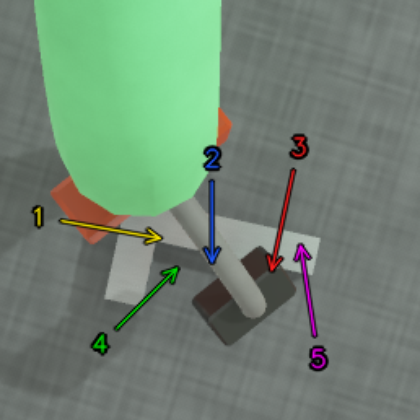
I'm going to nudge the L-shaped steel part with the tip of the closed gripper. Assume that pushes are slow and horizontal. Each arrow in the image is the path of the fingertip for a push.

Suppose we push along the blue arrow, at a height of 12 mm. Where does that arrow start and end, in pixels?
From [211, 181] to [212, 261]

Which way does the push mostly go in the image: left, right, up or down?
down

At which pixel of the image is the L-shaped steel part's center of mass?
[196, 245]

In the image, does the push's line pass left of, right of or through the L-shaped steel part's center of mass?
Right of it

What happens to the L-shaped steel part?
It slides, and turns clockwise by about 20° (seen from above).
